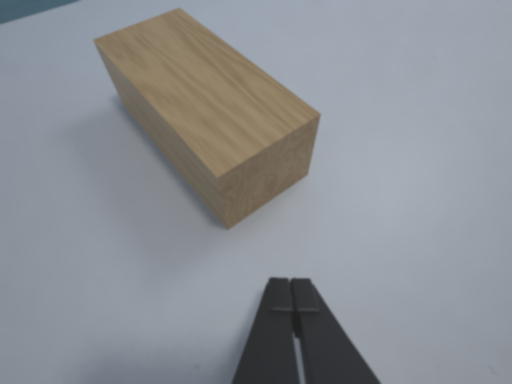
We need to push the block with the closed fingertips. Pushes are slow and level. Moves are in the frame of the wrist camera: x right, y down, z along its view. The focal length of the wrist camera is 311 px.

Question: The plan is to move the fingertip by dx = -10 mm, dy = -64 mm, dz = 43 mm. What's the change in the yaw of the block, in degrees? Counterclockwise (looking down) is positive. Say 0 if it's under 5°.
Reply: 14

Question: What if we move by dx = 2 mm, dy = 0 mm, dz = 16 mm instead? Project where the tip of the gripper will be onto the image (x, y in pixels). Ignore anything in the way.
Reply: (289, 279)

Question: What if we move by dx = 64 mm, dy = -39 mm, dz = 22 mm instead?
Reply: (431, 184)

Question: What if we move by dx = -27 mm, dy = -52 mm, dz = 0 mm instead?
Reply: (216, 147)
